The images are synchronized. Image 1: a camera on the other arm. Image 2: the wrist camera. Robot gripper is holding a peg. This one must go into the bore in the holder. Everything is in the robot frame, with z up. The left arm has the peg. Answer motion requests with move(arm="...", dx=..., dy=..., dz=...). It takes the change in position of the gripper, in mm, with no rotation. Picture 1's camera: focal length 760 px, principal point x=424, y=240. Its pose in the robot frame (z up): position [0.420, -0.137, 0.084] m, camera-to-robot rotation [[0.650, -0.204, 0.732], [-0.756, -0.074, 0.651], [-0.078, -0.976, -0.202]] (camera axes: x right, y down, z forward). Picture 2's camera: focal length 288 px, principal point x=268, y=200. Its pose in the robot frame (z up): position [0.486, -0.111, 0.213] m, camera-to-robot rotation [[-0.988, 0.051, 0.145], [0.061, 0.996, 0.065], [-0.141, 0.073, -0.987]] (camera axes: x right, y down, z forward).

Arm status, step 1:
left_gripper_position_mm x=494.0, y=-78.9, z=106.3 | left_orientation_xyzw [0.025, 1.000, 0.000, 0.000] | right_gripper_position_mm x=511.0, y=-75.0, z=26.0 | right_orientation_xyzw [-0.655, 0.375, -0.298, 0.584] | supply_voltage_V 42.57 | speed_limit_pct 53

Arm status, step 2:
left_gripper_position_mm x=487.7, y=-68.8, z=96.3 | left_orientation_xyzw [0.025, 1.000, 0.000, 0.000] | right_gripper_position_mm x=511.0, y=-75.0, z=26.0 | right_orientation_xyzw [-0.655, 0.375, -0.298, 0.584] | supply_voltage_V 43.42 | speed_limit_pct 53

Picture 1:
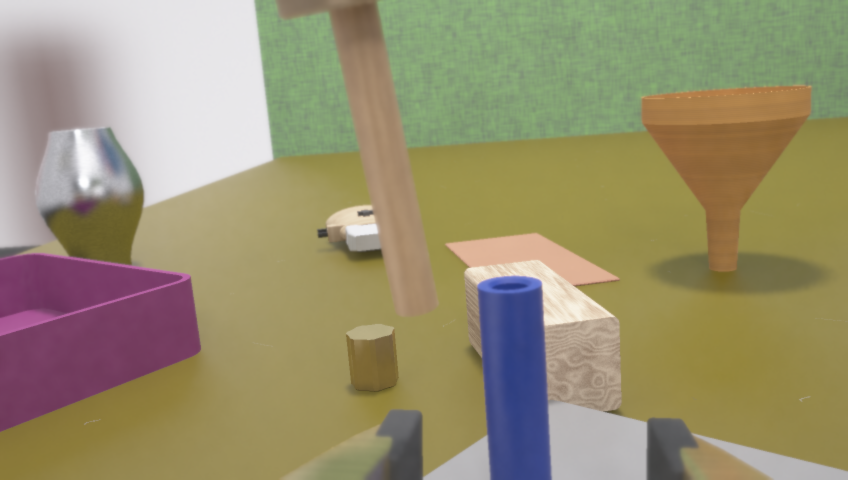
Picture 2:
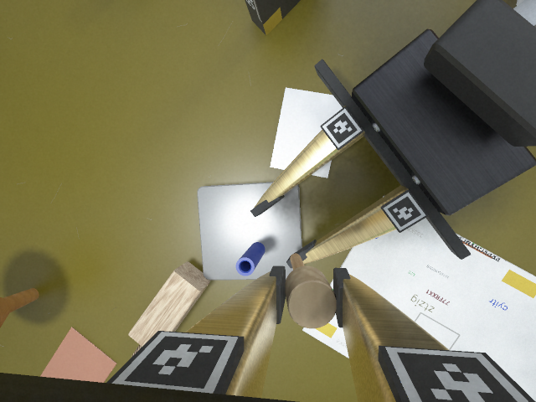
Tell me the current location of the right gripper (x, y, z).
x=511.0, y=-75.0, z=26.0
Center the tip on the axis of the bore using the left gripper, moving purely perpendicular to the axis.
move(arm="left", dx=30.4, dy=5.6, dz=0.0)
